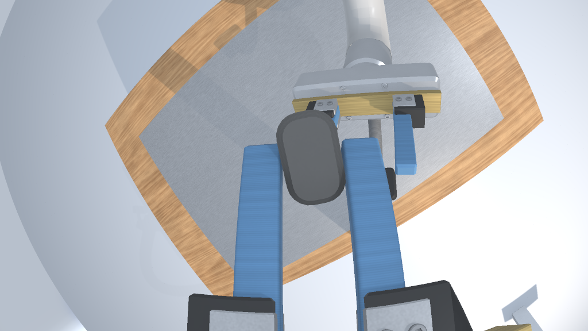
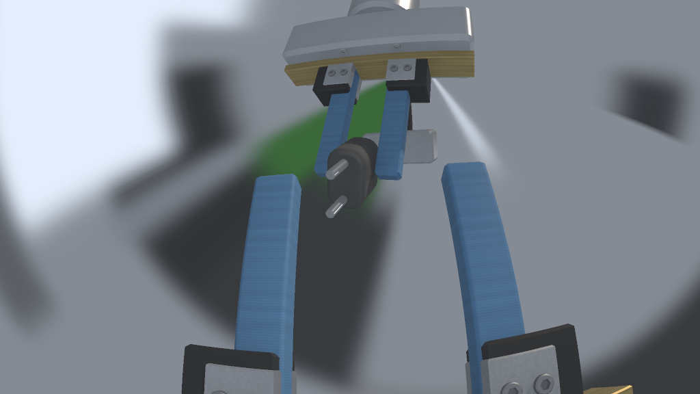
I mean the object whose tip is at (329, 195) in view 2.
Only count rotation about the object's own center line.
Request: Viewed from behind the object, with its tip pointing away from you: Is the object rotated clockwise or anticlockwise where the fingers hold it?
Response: anticlockwise
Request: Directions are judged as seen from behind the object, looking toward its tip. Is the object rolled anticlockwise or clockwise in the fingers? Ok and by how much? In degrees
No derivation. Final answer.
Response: anticlockwise, 8 deg
